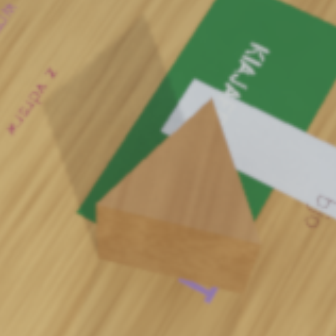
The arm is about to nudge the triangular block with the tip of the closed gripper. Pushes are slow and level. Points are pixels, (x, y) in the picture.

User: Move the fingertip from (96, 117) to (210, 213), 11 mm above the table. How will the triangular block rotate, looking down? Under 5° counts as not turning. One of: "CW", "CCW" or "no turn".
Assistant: CW
